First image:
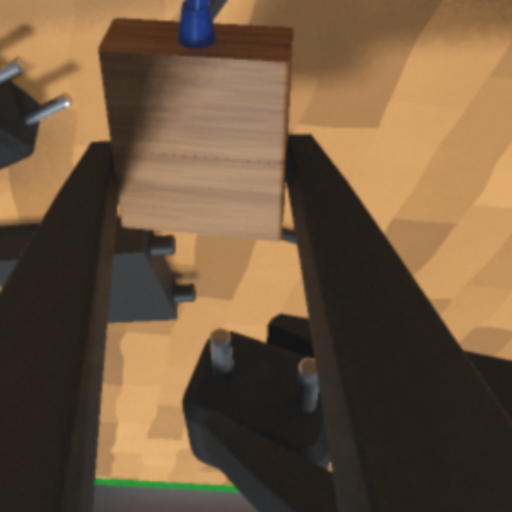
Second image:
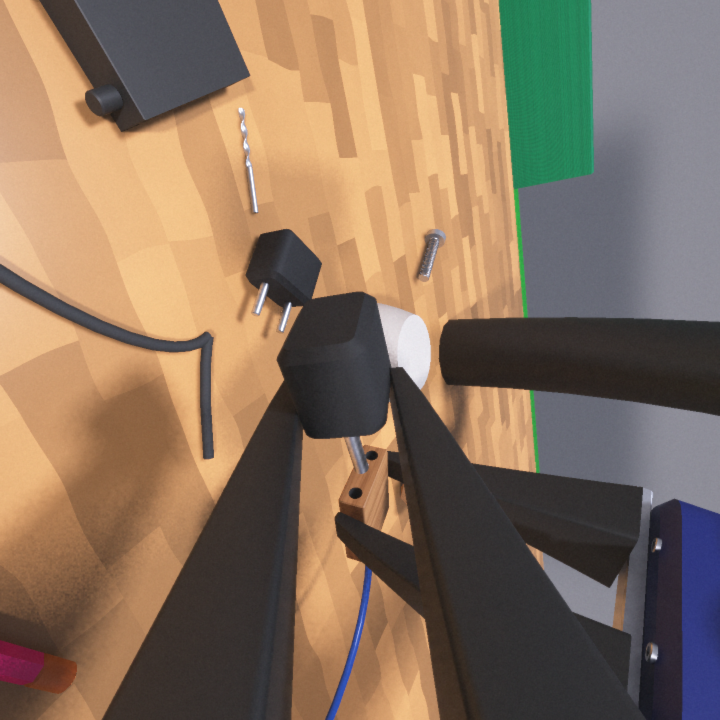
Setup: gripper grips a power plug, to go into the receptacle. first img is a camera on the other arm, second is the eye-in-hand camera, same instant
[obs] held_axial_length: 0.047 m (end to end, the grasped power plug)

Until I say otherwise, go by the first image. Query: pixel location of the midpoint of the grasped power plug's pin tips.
[264, 351]
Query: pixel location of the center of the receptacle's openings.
[204, 216]
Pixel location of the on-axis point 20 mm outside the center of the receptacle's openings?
[206, 286]
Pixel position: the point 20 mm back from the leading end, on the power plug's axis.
[264, 392]
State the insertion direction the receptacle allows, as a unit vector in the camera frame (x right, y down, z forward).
[-0.03, -0.79, -0.61]
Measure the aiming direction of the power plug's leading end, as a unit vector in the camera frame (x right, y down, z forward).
[-0.06, -0.68, -0.73]
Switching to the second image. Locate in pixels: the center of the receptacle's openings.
[363, 473]
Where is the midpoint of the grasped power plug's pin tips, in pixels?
[365, 446]
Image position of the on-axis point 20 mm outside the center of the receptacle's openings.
[360, 437]
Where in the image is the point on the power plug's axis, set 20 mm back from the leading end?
[351, 398]
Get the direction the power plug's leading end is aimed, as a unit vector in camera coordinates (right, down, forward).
[0.22, 0.82, 0.53]
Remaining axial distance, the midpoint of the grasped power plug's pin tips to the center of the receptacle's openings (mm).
30.0 mm
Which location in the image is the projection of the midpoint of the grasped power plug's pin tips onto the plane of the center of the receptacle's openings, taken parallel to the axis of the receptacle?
[370, 504]
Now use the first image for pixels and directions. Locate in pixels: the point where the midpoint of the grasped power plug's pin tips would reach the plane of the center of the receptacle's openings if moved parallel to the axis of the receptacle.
[267, 249]
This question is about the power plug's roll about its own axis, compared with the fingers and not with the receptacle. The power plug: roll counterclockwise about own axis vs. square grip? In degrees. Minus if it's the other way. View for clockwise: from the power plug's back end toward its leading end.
-10
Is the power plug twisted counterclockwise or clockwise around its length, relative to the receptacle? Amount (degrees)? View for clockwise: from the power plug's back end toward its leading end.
13° counterclockwise
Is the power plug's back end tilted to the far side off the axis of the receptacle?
Yes
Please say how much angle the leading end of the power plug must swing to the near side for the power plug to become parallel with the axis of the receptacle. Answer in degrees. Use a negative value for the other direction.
-9
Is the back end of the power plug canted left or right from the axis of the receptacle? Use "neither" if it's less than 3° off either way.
neither
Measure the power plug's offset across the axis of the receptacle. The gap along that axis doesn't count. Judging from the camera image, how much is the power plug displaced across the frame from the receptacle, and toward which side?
11.5 mm toward the right
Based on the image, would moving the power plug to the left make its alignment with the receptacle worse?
No
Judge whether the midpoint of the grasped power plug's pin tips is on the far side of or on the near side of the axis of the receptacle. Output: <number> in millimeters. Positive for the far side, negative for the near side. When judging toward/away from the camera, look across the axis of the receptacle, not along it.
-8.2
